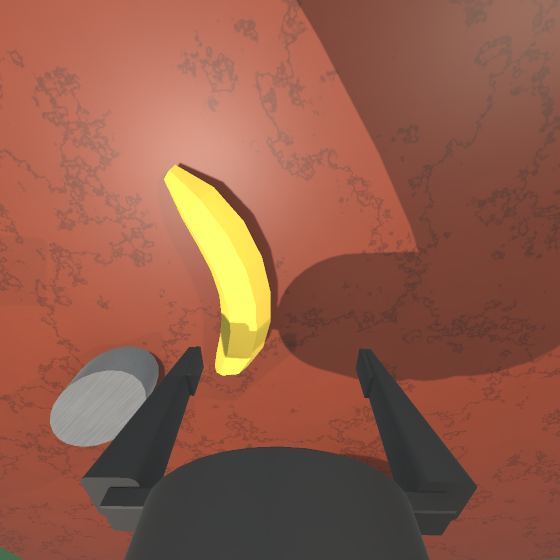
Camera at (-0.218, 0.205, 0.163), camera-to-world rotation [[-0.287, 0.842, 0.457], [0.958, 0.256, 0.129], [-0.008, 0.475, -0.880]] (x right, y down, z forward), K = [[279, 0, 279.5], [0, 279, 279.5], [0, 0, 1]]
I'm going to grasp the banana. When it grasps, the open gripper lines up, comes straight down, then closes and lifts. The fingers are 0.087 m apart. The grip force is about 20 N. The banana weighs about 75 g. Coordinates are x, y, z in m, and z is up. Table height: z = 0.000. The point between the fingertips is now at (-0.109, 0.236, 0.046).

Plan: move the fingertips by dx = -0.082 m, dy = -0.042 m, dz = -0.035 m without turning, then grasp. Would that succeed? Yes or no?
No

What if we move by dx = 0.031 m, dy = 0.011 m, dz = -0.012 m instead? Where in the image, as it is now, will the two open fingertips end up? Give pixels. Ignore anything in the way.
(216, 380) and (349, 382)

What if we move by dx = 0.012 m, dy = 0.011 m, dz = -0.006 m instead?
(220, 367) and (363, 369)

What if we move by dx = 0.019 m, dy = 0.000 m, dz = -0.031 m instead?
(209, 344) and (335, 345)
